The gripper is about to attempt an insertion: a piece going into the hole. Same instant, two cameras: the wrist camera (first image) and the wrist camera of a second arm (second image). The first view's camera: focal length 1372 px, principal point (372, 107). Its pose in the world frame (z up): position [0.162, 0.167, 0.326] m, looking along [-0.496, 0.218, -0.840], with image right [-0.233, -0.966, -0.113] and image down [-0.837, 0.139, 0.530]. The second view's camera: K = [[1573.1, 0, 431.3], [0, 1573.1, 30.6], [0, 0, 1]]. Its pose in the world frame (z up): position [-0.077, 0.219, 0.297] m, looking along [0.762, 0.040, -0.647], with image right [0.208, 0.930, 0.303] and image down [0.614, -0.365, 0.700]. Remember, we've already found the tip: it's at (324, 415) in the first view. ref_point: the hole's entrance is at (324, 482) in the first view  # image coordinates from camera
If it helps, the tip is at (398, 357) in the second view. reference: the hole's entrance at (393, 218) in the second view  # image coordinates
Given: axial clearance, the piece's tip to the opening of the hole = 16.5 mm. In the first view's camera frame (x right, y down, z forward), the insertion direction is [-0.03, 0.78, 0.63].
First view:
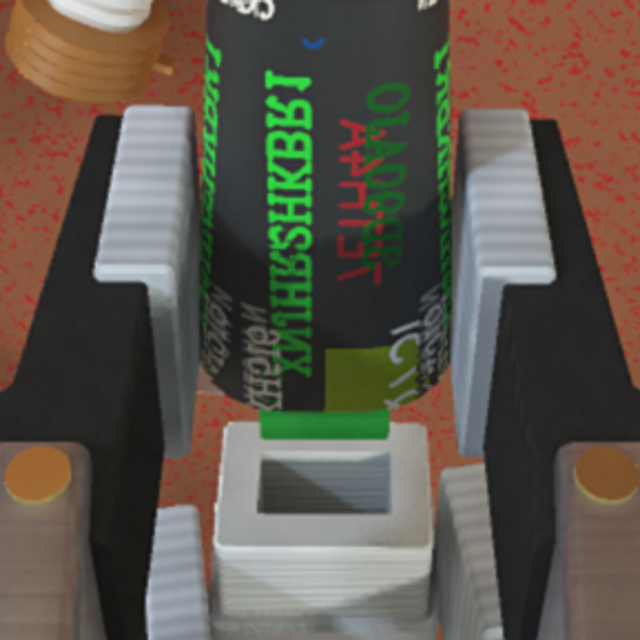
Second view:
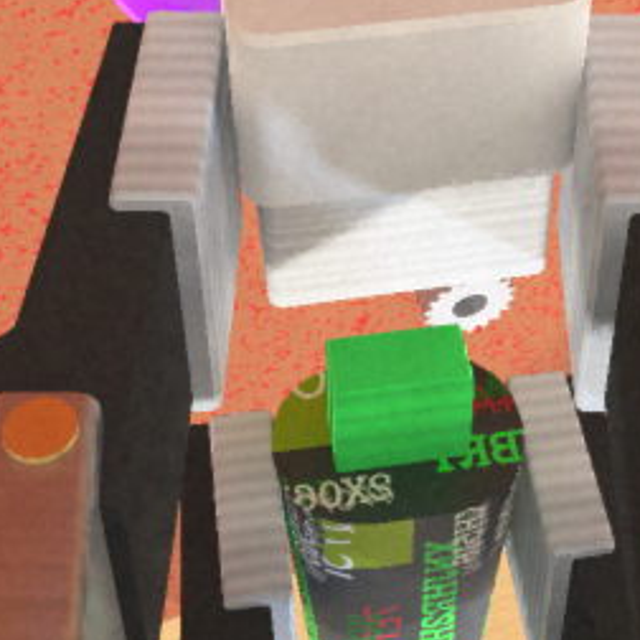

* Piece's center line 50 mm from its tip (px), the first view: (328, 46)
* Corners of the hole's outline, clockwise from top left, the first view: (260, 450), (390, 451), (391, 514), (256, 513)
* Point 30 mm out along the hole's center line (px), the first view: (326, 308)
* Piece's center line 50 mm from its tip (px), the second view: (396, 620)
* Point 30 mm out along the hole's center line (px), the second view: (392, 413)
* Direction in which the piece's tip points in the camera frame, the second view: [0.02, -0.76, -0.65]
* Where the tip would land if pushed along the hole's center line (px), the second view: (400, 244)
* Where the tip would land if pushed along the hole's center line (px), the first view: (324, 505)
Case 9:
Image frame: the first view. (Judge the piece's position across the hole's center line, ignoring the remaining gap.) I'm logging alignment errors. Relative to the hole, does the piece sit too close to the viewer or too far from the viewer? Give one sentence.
It sits too close to the viewer.
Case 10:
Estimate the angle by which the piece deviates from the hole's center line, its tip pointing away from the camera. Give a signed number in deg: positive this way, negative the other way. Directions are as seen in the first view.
0
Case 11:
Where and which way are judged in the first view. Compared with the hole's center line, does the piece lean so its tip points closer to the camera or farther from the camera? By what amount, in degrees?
0 degrees
